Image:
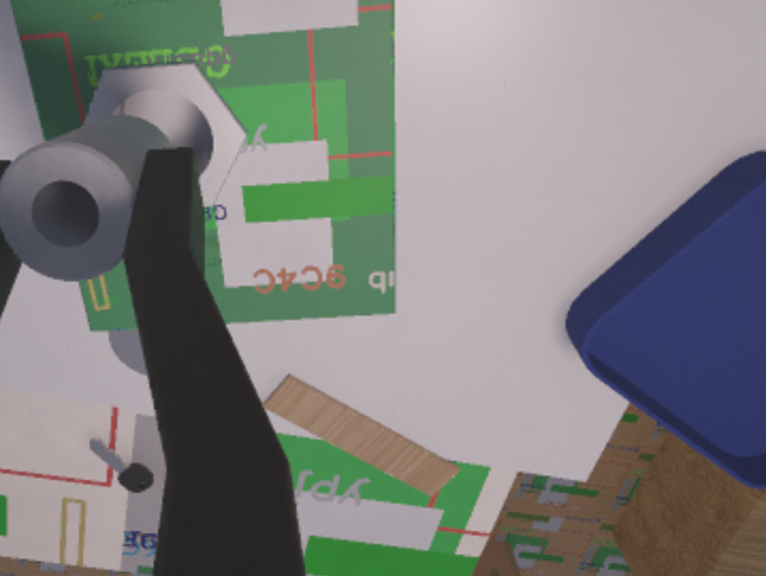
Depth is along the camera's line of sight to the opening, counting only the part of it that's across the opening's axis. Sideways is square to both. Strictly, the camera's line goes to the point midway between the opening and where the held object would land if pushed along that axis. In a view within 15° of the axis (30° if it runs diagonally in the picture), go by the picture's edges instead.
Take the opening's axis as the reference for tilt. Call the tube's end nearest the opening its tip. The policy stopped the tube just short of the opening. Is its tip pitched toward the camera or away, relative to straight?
Its tip is pitched away from the camera.

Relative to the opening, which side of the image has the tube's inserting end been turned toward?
Right

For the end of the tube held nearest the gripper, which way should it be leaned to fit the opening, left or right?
right

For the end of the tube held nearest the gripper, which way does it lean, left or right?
left

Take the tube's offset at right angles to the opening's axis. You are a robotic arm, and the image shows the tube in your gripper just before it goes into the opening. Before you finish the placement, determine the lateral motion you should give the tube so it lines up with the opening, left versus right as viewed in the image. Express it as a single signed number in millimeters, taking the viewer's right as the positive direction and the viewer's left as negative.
+4.9 mm

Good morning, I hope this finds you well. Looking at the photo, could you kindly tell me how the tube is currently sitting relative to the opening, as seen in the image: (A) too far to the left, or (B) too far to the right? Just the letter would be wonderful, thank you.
A

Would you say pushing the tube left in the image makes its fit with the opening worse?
Yes
